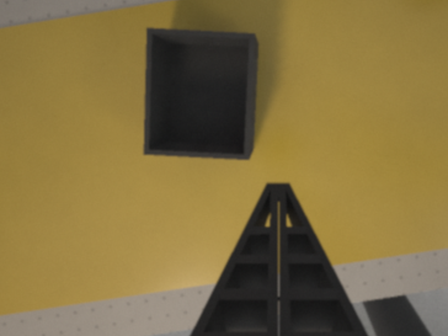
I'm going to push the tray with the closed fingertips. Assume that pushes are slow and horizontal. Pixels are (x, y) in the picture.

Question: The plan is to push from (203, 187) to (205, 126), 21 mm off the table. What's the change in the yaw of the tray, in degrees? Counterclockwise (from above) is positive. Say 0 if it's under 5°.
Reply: 0

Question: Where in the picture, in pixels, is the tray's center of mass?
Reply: (207, 94)

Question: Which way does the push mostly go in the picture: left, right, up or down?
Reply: up
